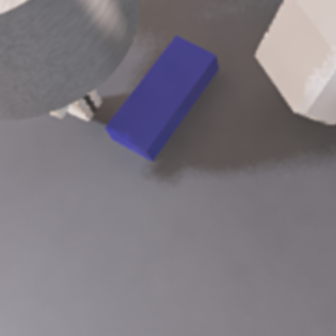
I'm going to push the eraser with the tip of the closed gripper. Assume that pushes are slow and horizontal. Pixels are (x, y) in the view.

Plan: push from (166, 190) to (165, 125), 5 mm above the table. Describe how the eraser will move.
It slides, and turns clockwise by about 15° (seen from above).
